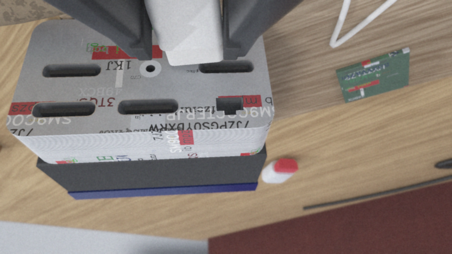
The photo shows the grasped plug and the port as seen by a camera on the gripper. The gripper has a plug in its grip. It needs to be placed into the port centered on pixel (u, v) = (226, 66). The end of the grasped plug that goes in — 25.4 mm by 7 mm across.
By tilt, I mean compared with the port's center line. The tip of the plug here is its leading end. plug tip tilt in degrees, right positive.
7

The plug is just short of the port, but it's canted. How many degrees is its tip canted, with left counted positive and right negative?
-7°

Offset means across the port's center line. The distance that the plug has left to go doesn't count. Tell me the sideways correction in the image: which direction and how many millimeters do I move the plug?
Right, 14.1 mm

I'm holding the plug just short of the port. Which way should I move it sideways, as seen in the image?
Right.

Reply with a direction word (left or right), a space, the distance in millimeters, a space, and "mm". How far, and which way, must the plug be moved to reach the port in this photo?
right 14.1 mm

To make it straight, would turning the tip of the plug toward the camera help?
No

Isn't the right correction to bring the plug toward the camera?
Yes

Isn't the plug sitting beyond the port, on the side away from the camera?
Yes

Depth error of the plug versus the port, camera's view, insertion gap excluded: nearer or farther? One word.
farther
